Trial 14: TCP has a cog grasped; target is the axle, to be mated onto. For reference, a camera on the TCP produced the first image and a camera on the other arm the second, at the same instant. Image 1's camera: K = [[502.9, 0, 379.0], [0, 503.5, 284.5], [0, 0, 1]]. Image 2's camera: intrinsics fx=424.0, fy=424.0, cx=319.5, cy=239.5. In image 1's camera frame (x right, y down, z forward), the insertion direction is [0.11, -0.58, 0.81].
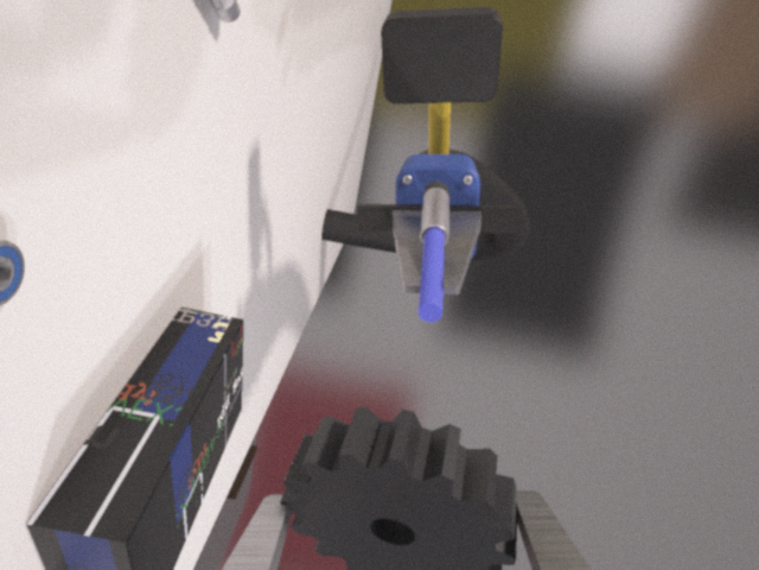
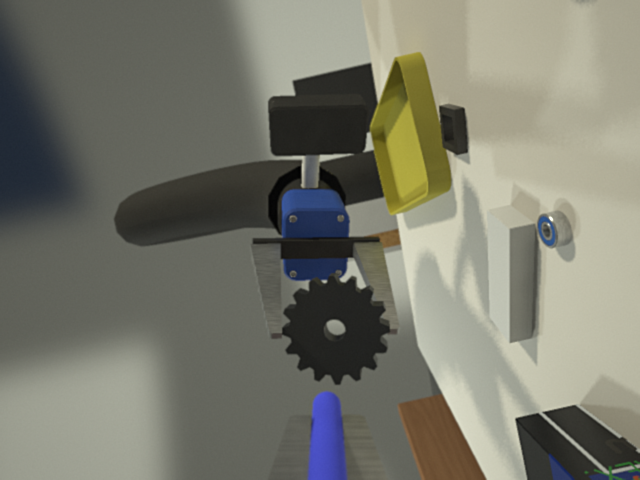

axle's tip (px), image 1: (430, 312)
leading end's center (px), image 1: (403, 483)
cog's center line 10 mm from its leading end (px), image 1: (394, 522)
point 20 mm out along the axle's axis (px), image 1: (428, 350)
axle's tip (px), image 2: (326, 405)
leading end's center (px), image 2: (334, 330)
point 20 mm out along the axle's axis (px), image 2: (326, 381)
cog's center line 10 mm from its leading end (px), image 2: (336, 325)
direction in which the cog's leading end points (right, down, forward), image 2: [-0.14, 0.04, -0.99]
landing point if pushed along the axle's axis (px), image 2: (339, 389)
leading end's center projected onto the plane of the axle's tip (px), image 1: (419, 301)
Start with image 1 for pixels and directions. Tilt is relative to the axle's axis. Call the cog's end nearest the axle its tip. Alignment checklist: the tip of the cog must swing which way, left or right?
left
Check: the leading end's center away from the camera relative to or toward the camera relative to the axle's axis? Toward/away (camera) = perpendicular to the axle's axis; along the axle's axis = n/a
toward
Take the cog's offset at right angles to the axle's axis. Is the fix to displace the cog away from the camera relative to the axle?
Yes
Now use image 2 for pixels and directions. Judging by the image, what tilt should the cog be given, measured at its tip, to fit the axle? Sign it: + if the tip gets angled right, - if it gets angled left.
7°
